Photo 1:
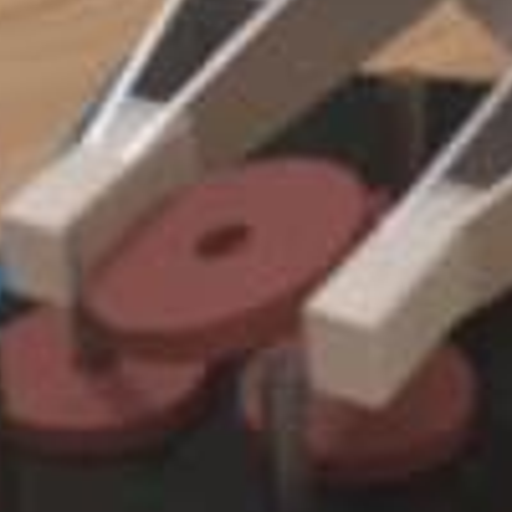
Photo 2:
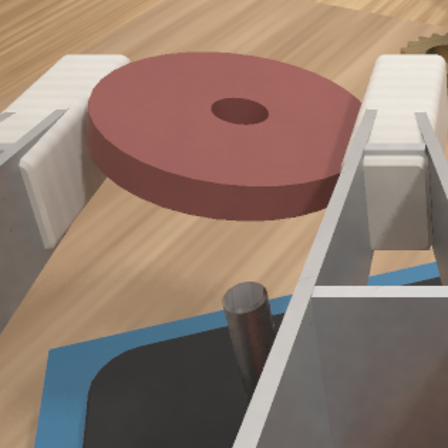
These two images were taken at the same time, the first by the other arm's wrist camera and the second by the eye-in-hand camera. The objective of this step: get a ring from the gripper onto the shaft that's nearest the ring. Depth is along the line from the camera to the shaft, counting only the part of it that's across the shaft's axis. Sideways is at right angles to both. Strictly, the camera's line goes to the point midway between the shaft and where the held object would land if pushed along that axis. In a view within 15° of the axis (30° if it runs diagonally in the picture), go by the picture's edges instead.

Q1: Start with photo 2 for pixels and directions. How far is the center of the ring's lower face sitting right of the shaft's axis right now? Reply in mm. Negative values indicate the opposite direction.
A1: 3.2
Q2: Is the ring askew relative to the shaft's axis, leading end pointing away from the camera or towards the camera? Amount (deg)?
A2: 2 deg towards
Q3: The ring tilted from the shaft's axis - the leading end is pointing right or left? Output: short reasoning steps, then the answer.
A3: Leading end at (235, 144)
10 mm back along its center line: (244, 79)
If it were straight, that would be at (222, 81)
The difference has a component of 22.8 px right
At about 7.97 px/mm, that's 22.8 / 7.97 = 2.9 mm
Its top leans asin(2.9 / 10) = 17° that way, so its leading end points left
=> left
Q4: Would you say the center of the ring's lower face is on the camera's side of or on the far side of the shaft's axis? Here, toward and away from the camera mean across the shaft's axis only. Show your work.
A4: Photo 2: leading end at (235, 144), shaft at (244, 294)
Photo 1: leading end at (237, 274), shaft at (281, 367)
Let g be the gap along the axis, d the offset away from photo 2's camera, and s the offset to the right in photo 2
s ≈ 3.2 mm
In photo 2 it looks 20.0 mm out along the axis: 0.73 g + 0.68 d - 0.01 s = 20.0
In photo 1 it looks 11.8 mm out along the axis: 0.82 g - 0.56 d + 0.12 s = 11.8
Solving: g = 19.6 mm, d = 8.4 mm
=> far side
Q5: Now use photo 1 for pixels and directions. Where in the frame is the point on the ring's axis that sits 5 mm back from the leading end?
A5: (223, 242)
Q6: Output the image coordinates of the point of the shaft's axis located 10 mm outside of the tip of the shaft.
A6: (278, 304)
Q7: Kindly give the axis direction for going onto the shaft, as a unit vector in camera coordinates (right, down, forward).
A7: [0.01, 0.88, 0.47]
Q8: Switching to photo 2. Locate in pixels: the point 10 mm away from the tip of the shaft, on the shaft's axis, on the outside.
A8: (231, 241)
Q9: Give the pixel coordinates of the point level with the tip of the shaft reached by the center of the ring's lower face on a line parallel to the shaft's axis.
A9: (258, 251)
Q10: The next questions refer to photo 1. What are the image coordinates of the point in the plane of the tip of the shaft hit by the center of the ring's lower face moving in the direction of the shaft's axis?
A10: (245, 403)
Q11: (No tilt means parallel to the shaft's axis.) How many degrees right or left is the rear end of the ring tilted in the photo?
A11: 17° left.
